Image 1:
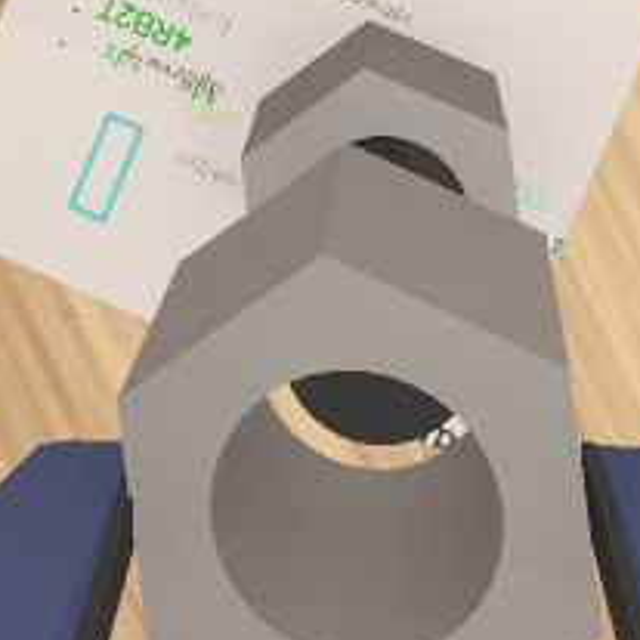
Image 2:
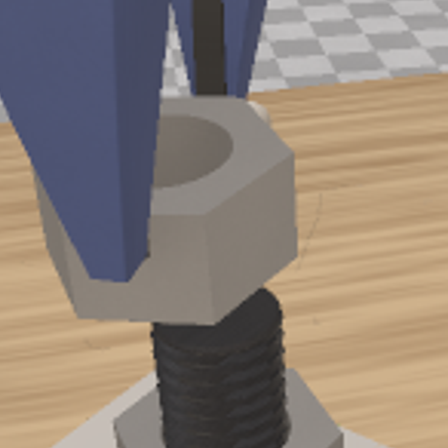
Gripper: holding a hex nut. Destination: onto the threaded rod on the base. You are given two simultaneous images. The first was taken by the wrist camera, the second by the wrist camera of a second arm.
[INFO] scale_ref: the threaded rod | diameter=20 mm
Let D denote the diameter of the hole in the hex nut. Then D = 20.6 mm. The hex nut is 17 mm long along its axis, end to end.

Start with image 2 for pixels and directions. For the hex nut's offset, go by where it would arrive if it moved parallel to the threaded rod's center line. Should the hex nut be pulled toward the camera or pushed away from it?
pulled
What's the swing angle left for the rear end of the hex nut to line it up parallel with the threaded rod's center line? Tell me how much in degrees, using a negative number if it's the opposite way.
-1
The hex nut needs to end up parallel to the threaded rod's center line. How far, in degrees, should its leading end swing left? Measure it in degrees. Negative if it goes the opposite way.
1
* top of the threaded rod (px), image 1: [380, 351]
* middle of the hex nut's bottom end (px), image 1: [373, 351]
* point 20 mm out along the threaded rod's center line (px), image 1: [375, 529]
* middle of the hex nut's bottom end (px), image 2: [169, 254]
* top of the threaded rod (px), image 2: [215, 309]
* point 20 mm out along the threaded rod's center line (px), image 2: [206, 188]
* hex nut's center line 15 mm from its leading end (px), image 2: [158, 162]
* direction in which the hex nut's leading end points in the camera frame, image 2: [0.00, 0.85, 0.53]
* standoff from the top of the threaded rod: 9 mm
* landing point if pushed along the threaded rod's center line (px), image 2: [174, 306]
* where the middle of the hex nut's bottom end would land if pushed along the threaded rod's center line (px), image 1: [375, 287]
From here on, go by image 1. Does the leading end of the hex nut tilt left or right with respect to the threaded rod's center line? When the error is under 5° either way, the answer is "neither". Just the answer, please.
neither
